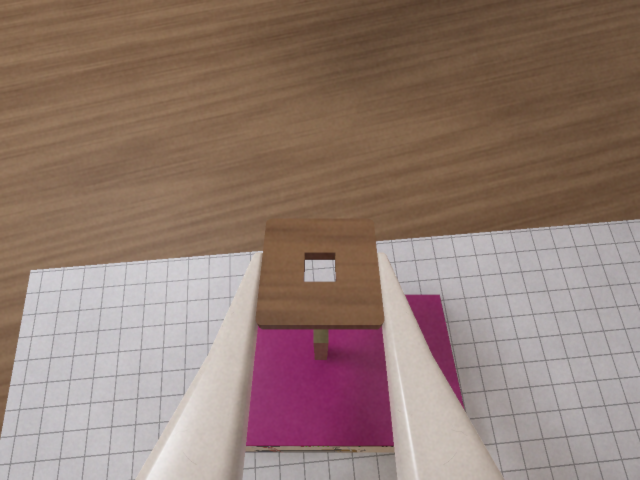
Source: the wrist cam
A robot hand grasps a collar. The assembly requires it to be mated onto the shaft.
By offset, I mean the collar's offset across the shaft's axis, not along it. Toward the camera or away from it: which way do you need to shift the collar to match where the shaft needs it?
Toward
